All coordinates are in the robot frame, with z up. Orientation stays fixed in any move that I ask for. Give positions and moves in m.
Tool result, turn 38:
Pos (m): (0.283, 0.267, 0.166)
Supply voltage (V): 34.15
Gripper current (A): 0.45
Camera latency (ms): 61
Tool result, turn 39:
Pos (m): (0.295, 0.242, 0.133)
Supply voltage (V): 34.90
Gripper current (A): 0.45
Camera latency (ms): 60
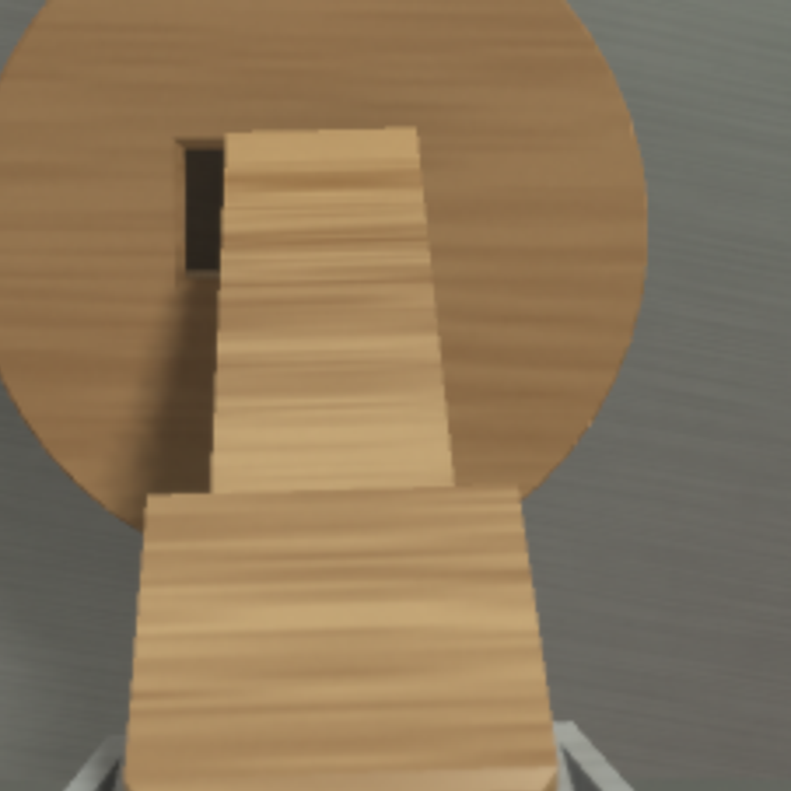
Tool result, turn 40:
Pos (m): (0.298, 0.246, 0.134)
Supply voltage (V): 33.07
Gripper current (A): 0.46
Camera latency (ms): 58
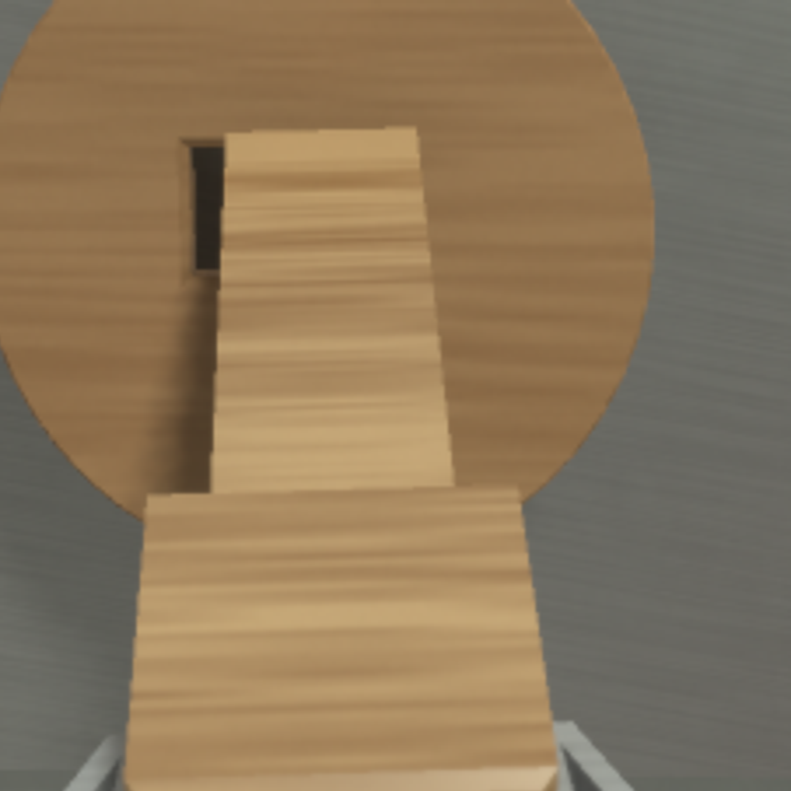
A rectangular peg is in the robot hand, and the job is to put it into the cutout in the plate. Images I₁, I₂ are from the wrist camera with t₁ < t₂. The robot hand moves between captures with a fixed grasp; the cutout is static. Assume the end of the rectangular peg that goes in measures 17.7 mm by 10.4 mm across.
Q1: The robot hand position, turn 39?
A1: (0.295, 0.242, 0.133)
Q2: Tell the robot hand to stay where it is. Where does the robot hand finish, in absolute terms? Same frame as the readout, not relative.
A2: (0.298, 0.246, 0.134)
